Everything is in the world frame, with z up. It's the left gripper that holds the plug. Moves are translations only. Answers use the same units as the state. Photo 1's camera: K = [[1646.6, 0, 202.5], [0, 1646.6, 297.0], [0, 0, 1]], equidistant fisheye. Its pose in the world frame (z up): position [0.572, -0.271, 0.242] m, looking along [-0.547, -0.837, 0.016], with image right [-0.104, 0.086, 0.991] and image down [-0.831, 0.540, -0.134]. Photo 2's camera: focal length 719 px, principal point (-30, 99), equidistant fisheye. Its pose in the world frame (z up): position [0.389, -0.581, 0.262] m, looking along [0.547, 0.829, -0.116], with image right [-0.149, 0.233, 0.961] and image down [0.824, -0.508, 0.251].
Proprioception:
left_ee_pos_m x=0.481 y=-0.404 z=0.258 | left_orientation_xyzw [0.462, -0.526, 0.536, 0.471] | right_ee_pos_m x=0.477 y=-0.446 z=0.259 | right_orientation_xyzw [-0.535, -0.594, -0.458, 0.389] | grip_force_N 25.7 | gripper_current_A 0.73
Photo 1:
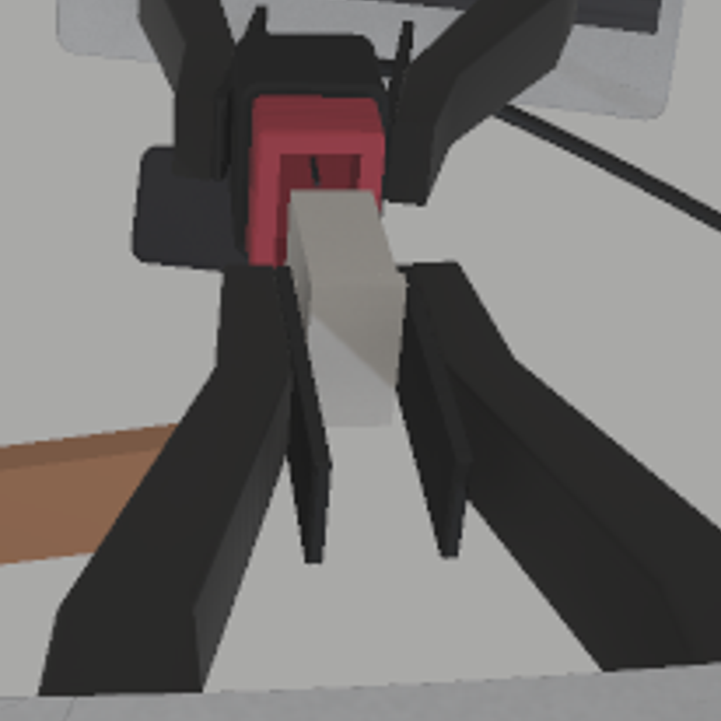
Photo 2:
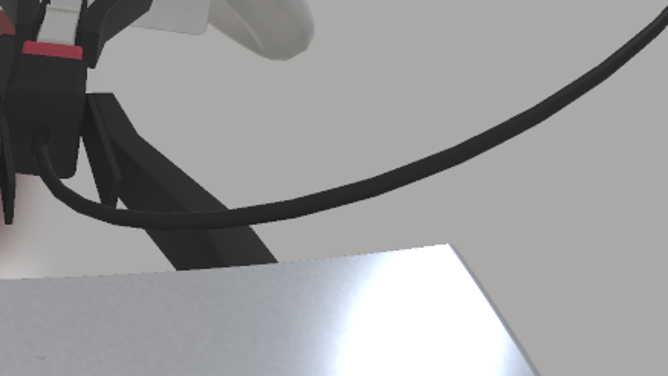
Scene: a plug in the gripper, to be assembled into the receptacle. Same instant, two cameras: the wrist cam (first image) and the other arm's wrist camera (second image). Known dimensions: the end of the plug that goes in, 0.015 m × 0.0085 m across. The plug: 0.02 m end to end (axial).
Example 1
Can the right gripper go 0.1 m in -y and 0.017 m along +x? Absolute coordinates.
x=0.494 y=-0.546 z=0.259
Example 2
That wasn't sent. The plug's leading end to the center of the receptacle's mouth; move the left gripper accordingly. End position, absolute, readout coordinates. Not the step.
x=0.479 y=-0.415 z=0.258
